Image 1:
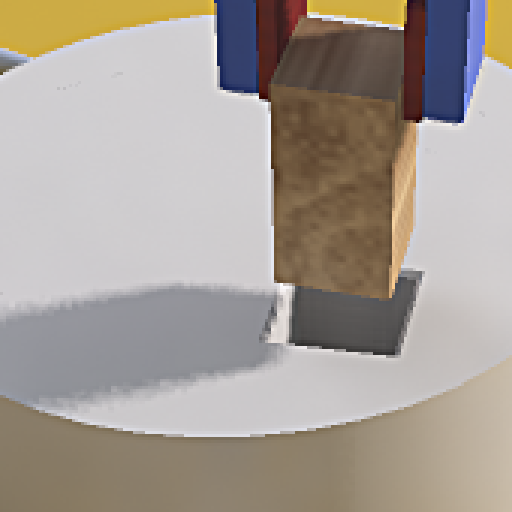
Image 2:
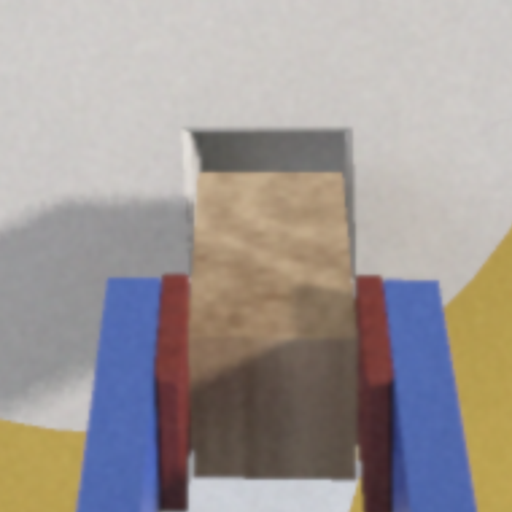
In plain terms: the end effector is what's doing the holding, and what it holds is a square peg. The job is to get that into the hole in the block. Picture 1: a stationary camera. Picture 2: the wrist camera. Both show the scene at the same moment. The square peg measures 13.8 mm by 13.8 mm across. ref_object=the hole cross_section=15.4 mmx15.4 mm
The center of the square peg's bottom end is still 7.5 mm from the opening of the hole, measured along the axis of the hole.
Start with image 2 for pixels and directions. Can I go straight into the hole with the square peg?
No. Swing the square peg's tail end 2.5 deg left and 2.7 deg toward the camera, pivoting on its leading end. Then push it straight in.
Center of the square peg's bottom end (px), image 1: (345, 254)
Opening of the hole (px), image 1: (343, 305)
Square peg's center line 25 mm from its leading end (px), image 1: (346, 81)
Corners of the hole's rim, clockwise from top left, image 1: (295, 261), (416, 274), (393, 352), (265, 338)
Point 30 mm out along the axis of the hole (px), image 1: (336, 95)
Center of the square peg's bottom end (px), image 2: (270, 236)
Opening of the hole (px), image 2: (269, 206)
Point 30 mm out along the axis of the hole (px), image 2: (257, 363)
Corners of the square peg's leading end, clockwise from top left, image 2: (197, 172), (342, 172), (342, 298), (201, 297)
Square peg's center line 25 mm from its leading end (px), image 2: (273, 387)
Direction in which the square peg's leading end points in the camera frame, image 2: [0.09, -0.32, 0.94]
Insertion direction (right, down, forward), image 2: [0.13, -0.27, 0.95]
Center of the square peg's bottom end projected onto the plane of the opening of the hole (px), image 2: (273, 201)
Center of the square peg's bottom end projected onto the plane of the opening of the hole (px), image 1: (346, 303)
